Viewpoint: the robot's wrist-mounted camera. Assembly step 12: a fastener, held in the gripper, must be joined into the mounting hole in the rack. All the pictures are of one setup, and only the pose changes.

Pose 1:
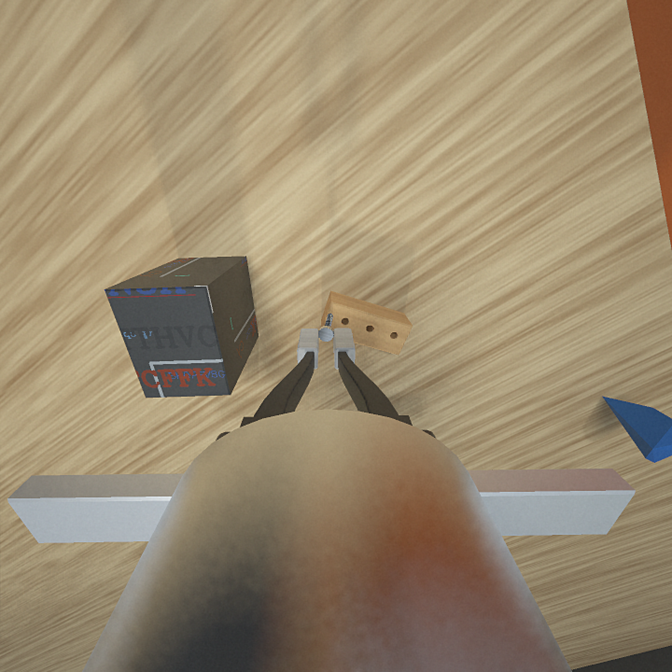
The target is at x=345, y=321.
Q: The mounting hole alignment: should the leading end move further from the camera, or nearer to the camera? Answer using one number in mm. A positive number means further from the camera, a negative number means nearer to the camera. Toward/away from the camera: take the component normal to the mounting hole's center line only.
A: +4.3
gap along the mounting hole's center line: 0.3 mm

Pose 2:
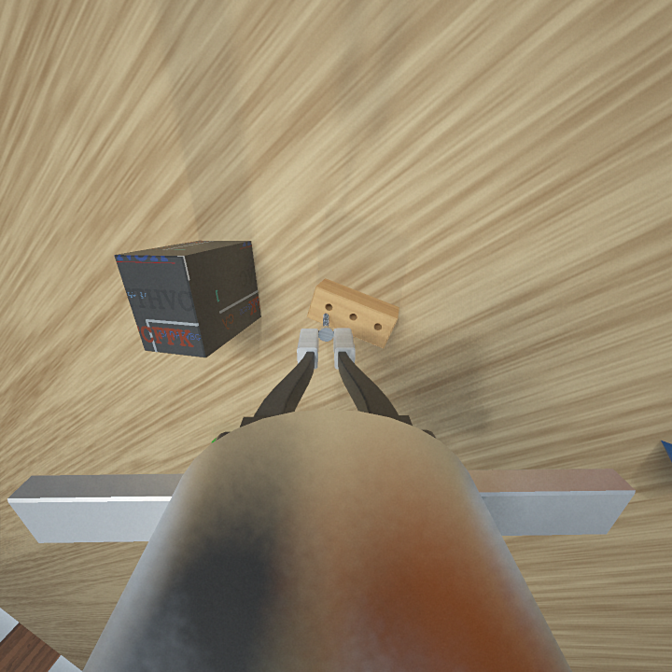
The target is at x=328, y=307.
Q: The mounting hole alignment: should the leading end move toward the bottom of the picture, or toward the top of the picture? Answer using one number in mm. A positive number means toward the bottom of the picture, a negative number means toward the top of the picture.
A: -2.5
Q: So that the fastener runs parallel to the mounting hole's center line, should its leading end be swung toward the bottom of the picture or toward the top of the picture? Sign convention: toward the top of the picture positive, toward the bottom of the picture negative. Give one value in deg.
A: -1
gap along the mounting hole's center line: 6.2 mm

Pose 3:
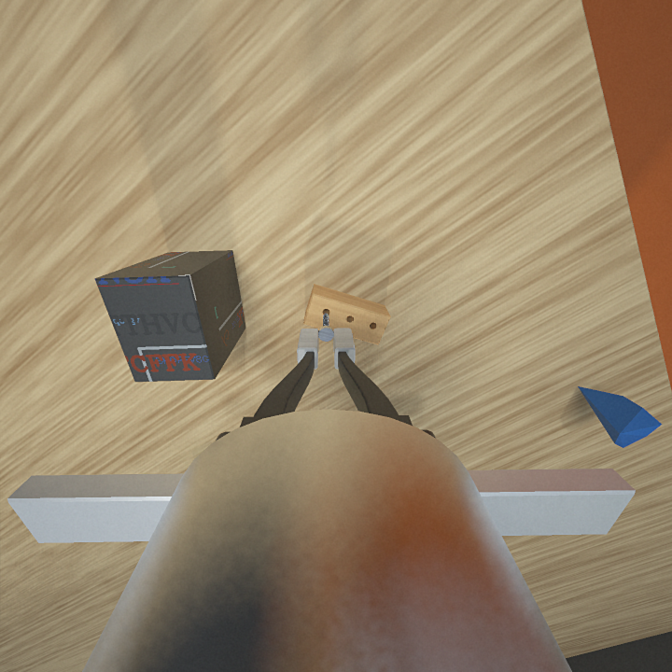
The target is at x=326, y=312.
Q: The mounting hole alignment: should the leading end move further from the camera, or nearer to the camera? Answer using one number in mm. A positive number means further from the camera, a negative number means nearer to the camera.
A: +2.1
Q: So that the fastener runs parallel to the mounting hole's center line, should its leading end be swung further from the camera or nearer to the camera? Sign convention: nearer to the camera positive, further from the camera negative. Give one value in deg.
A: 0
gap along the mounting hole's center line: 10.1 mm

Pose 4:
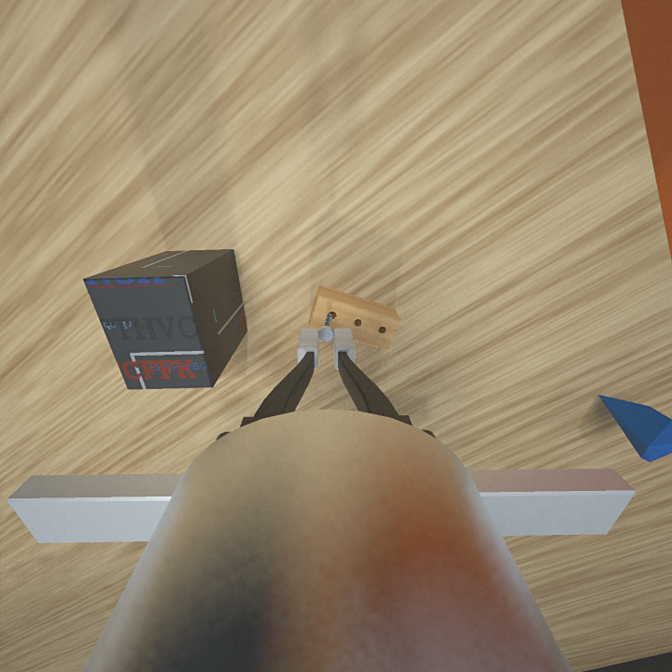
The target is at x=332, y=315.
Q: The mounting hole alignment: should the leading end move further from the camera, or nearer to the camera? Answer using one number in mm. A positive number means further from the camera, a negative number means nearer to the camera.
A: -0.1
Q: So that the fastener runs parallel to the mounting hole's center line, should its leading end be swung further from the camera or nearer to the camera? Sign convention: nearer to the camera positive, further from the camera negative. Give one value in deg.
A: 0
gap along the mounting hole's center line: 0.2 mm

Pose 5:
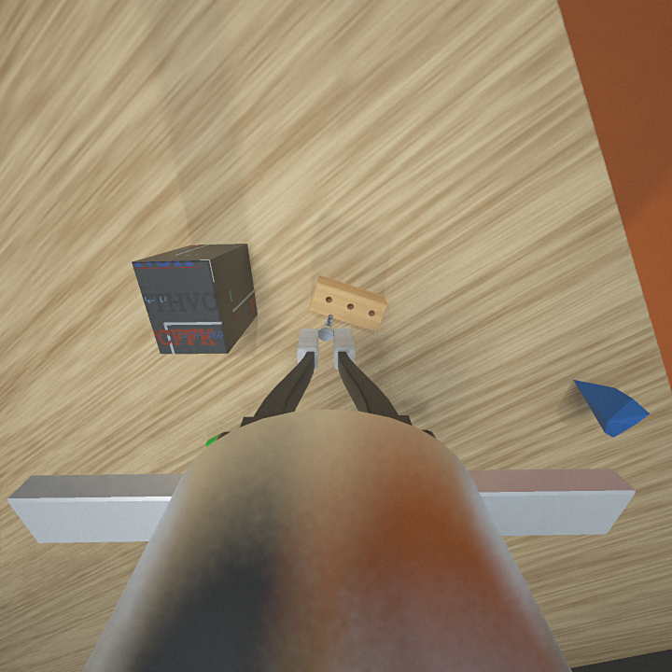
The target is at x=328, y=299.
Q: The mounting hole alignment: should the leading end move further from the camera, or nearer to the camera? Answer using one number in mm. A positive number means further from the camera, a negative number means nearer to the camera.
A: +0.4
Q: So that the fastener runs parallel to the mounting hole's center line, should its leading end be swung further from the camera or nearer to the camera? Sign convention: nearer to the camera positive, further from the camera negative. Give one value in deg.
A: +1
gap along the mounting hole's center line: 29.0 mm

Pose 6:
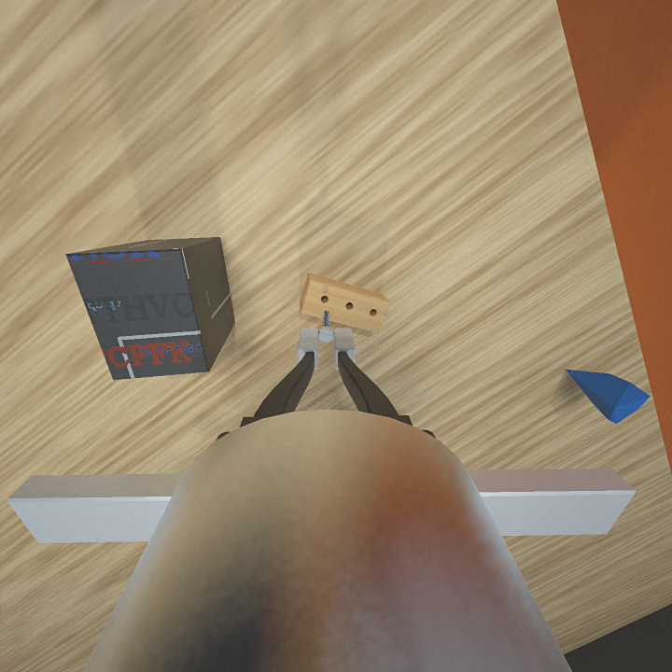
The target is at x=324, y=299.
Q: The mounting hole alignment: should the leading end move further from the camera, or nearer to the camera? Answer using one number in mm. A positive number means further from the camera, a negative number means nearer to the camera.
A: -5.5
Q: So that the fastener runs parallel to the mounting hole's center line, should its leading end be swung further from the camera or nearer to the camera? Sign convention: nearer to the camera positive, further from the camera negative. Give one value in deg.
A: -6
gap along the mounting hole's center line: 5.1 mm

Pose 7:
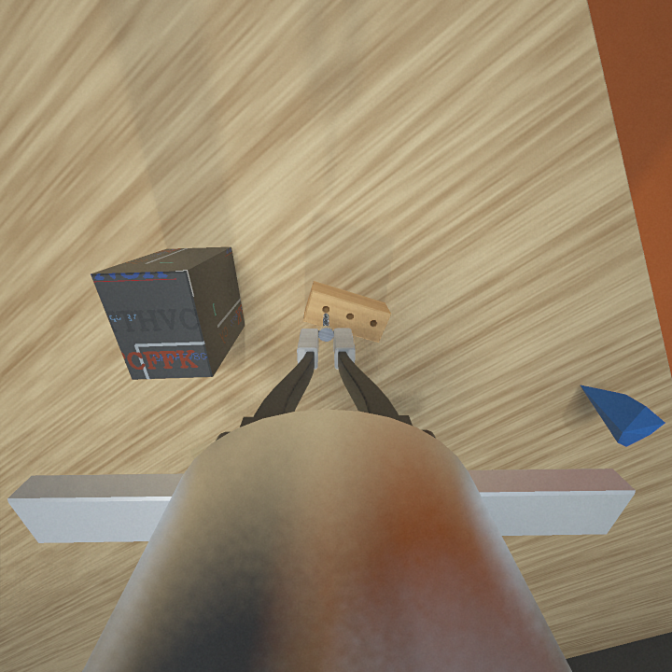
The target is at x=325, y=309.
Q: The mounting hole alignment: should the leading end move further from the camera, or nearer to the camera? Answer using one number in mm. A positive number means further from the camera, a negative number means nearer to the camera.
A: 0.0
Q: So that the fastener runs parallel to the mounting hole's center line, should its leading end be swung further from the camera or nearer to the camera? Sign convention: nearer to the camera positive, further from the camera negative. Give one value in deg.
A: 0
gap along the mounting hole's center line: 9.0 mm

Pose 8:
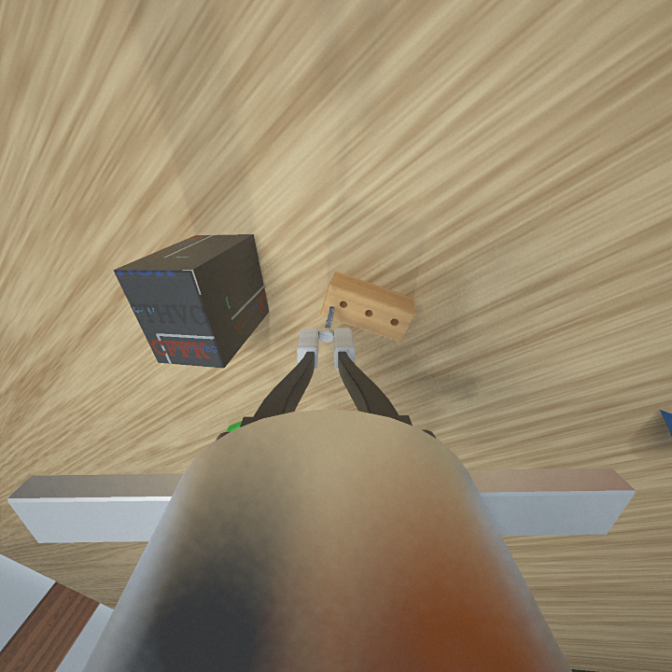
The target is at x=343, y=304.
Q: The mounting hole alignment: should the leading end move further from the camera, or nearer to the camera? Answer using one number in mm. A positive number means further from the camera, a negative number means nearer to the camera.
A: -1.8
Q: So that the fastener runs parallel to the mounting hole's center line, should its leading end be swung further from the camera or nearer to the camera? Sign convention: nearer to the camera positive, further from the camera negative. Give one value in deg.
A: -5
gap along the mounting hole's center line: 4.6 mm
